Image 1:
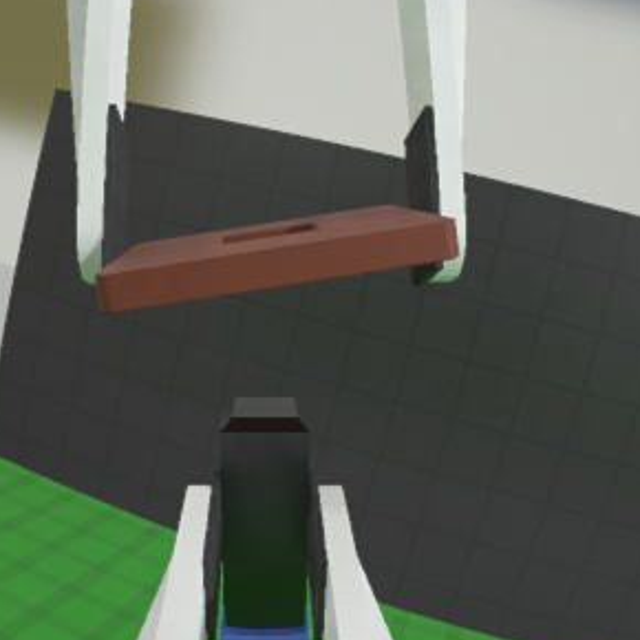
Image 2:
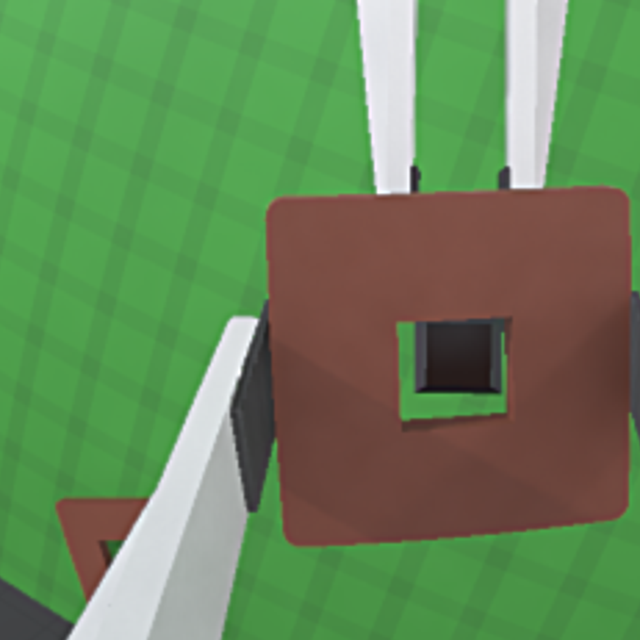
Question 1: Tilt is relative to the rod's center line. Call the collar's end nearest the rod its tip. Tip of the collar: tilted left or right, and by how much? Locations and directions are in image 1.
Right by 8.7°
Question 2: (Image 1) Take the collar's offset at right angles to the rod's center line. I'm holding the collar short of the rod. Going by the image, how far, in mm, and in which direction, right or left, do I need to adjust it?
1.5 mm, left
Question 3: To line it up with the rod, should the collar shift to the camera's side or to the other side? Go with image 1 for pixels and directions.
the other side
